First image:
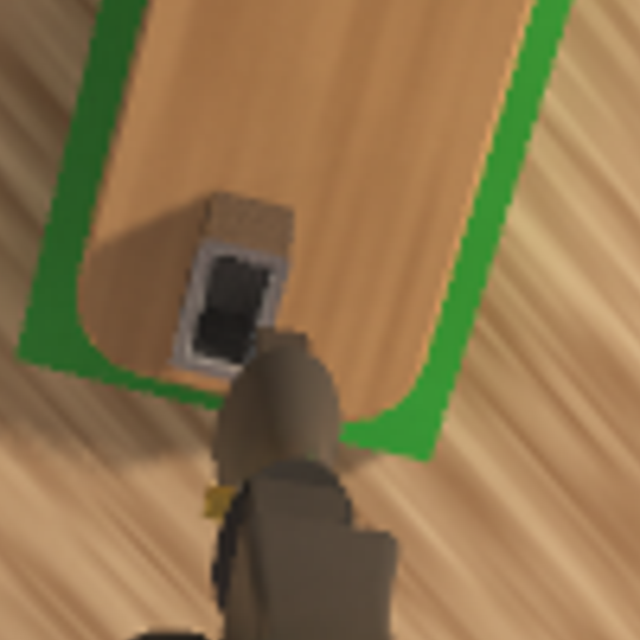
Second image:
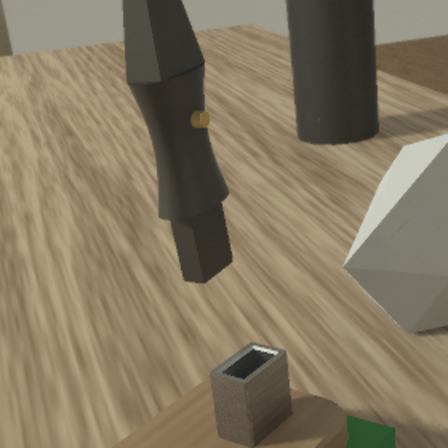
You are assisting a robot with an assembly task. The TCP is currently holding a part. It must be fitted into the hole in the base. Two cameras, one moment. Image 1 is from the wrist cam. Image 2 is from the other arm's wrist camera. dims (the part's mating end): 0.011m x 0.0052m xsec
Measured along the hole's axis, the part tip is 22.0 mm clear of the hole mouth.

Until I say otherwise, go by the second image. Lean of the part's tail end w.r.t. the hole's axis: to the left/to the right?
left
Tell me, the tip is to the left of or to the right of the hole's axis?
left
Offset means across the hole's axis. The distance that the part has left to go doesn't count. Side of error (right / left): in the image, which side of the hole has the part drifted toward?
Left
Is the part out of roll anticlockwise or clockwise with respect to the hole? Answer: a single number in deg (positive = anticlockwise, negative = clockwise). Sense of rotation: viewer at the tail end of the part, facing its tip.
4
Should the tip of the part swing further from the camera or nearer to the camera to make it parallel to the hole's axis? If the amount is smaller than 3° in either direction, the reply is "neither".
neither
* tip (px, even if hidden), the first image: (272, 377)
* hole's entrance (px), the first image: (230, 313)
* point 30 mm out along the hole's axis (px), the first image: (214, 429)
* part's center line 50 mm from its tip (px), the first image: (287, 604)
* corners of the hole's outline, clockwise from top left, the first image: (215, 257), (271, 271), (244, 369), (189, 355)
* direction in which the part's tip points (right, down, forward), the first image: [-0.08, -0.24, 0.97]
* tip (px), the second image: (209, 271)
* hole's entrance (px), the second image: (248, 361)
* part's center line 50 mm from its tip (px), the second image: (156, 25)
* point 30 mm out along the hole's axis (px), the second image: (232, 233)
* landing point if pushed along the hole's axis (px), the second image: (221, 364)
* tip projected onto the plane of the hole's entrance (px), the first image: (279, 296)
